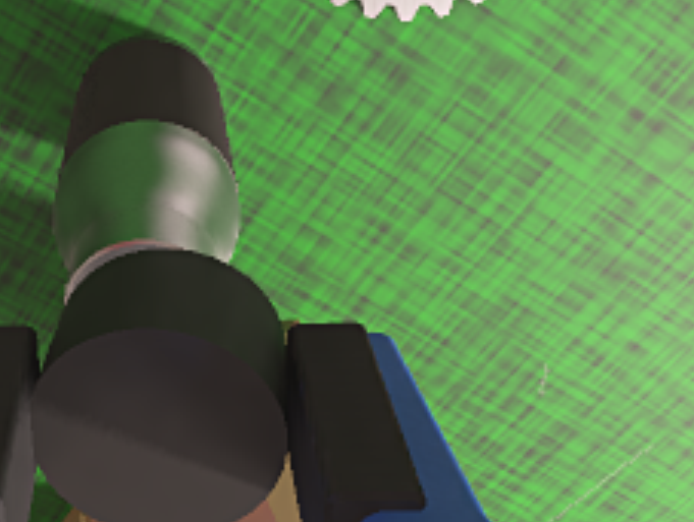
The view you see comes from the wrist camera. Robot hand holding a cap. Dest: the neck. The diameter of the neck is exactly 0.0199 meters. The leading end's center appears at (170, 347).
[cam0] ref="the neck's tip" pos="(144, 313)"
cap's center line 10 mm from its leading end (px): (161, 403)
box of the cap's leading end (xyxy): [59, 247, 285, 437]
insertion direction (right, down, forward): [0.02, -0.45, 0.89]
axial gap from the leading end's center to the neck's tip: 12.2 mm
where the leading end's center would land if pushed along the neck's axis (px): (169, 290)
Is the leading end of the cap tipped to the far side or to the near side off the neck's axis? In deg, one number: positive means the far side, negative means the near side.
0
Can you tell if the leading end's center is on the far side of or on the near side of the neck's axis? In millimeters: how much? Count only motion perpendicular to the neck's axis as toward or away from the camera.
near side, 3.2 mm
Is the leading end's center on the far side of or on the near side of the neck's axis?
near side
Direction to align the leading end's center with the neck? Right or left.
left
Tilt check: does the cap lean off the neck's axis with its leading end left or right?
right
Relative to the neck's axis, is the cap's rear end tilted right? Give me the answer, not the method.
no
